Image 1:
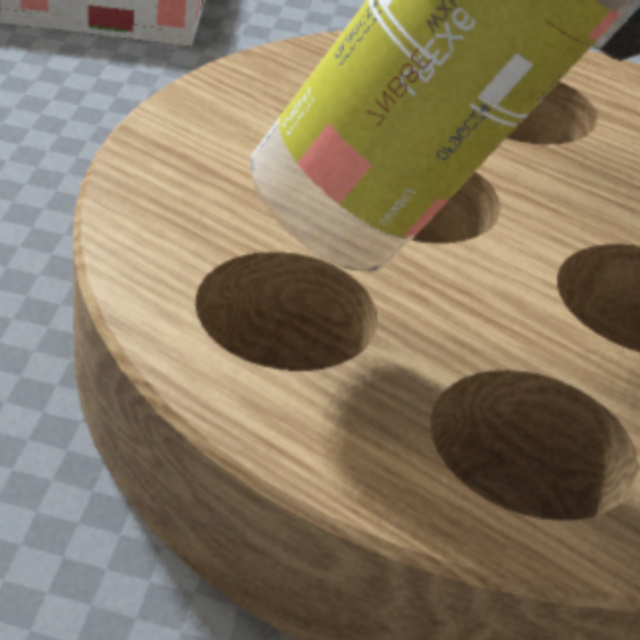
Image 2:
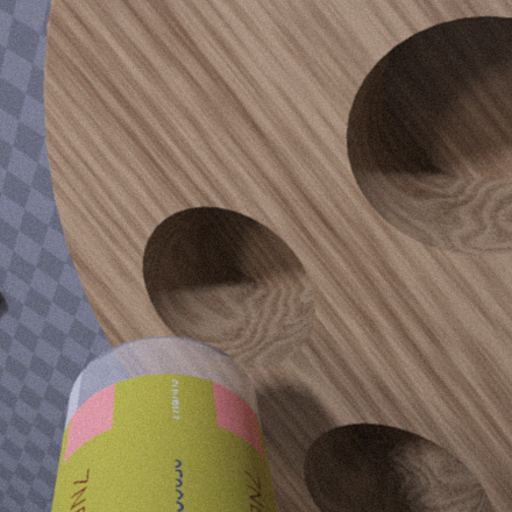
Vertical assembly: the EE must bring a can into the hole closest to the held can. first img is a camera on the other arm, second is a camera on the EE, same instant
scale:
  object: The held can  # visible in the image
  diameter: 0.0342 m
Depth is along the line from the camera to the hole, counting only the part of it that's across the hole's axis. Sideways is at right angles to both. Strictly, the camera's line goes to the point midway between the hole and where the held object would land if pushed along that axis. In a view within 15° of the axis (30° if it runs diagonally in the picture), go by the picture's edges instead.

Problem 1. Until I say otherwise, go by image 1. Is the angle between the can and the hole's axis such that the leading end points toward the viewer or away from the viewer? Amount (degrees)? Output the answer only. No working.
toward, 9°

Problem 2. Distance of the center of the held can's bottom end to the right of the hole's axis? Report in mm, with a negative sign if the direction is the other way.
2.2

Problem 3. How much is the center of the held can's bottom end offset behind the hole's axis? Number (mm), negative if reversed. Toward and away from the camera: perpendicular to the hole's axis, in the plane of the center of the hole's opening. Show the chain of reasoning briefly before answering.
Image 1: leading end at (315, 215), hole at (286, 308)
Image 2: leading end at (163, 401), hole at (223, 291)
Let g be the gap along the axis, d the offset away from image 1's camera, and s the offset to the right in image 1
s ≈ 2.2 mm
In image 1 it looks 18.7 mm out along the axis: 0.78 g + 0.63 d = 18.7
In image 2 it looks 23.1 mm out along the axis: 0.65 g - 0.75 d - 0.12 s = 23.1
Solving: g = 28.9 mm, d = -6.1 mm
Answer: -6.1

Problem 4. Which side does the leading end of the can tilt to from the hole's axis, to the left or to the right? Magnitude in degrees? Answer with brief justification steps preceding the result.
Leading end at (315, 215)
30 mm back along its center line: (419, 90)
If it were straight, that would be at (345, 70)
The difference has a component of 78.5 px to the right
At about 5.72 px/mm, that's 78.5 / 5.72 = 13.7 mm
Its back end leans asin(13.7 / 30) = 27° that way, so its leading end points to the left
Answer: left, 27°
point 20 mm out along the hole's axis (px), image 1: (300, 233)
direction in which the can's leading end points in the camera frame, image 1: [-0.51, 0.59, 0.63]
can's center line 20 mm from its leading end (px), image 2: (164, 495)
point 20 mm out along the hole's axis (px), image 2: (183, 345)
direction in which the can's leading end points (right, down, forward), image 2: [-0.04, -0.46, 0.89]
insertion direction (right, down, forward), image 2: [0.44, -0.41, 0.80]
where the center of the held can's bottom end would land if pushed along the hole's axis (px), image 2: (223, 314)
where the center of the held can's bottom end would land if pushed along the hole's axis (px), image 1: (292, 326)
